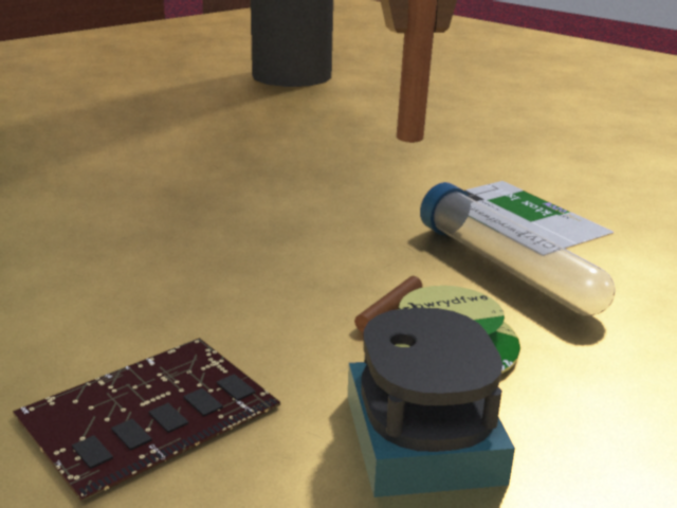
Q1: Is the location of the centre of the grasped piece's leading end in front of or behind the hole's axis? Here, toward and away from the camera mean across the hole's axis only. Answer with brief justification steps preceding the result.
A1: Tip at (409, 137), hole at (403, 339)
Gap along the axis ≈ 68.1 mm
Pushed straight in, it lands at (396, 334)
Its miss has a component of 4.5 px away from the viewer
Scale that way ≈ 1.63 px/mm
Offset = 4.5 / 1.63 = 2.8 mm
=> behind
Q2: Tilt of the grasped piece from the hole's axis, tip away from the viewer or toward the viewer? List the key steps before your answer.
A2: If it were straight, the grasped piece would be seen about 72° from end-on
It's seen about 67° from end-on
Its upper end leans 72 - 67 = 5° toward the viewer, so its tip points away from the viewer
=> away
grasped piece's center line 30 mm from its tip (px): (418, 35)
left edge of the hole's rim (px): (390, 338)
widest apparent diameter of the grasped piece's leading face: 27 px
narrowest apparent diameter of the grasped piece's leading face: 11 px
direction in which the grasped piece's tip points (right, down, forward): [-0.03, 0.85, 0.53]
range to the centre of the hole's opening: 26.4 cm
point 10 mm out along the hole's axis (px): (405, 313)
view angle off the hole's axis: 58 degrees
